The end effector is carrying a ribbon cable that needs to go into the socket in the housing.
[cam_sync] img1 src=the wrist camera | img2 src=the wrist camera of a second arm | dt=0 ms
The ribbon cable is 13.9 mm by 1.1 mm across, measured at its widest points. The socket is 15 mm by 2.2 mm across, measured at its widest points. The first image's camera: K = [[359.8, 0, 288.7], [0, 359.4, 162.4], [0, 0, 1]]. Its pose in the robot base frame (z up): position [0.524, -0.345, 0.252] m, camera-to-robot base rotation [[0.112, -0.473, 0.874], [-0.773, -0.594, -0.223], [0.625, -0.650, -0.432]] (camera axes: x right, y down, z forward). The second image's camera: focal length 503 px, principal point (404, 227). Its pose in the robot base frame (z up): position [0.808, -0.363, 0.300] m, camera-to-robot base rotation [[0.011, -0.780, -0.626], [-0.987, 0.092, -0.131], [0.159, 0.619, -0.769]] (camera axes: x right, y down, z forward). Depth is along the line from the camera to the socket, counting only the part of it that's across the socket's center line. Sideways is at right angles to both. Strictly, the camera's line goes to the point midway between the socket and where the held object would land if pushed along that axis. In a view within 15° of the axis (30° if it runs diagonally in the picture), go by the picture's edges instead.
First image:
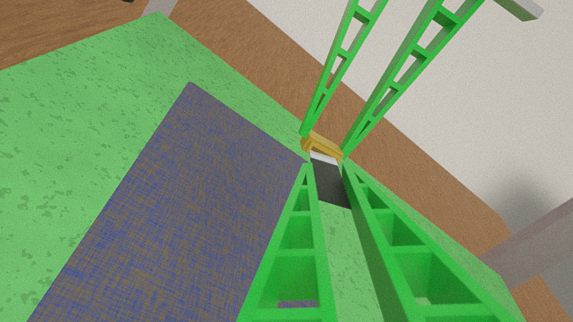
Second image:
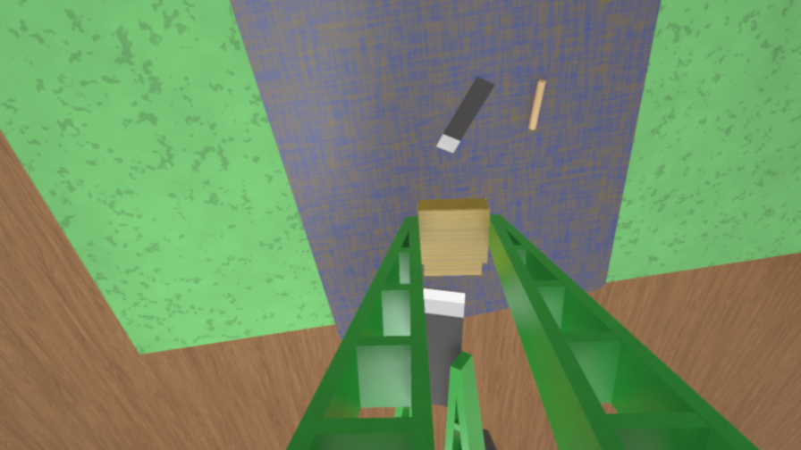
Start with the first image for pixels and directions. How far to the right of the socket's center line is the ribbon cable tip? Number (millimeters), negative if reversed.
-0.9

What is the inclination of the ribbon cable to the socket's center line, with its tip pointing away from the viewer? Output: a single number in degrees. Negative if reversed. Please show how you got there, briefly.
If it were straight, the ribbon cable would be seen about 19° from end-on
It's seen about 20° from end-on
Its tail end leans 20 - 19 = 1° away from the viewer, so its tip points toward the viewer
=> -1

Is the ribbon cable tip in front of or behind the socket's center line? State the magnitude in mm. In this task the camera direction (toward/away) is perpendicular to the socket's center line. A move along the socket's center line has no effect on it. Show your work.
The first image: tip at (322, 155), socket at (324, 154)
The second image: tip at (444, 290), socket at (451, 270)
Let g be the gap along the axis, d the offset away from the first image's camera, and s the offset to the right in the first image
s ≈ -0.9 mm
In the first image it looks -0.2 mm out along the axis: 0.32 g + 0.95 d + 0.01 s = -0.2
In the second image it looks 6.5 mm out along the axis: 0.86 g - 0.34 d + 0.38 s = 6.5
Solving: g = 7.0 mm, d = -2.5 mm
=> in front, 2.5 mm

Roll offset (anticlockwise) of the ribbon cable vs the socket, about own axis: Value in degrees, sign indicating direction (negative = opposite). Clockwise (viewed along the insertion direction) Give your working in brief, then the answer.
Across its tip, its midline runs from (309, 151) to (335, 159)
Matched to the socket, that would run from (310, 148) to (333, 161)
So it's rolled about 12° anticlockwise
=> 12

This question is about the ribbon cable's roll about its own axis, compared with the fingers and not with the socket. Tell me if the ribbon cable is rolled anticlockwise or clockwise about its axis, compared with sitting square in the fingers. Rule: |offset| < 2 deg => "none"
clockwise

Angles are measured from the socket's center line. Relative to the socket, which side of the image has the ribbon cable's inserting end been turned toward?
Right
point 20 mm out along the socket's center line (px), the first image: (329, 167)
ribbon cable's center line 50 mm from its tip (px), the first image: (332, 198)
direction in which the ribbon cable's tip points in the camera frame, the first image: [0.01, -0.35, 0.94]
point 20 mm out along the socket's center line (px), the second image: (450, 320)
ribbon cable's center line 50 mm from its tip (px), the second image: (440, 397)
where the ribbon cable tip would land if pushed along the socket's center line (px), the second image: (444, 272)
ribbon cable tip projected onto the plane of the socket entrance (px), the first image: (320, 151)
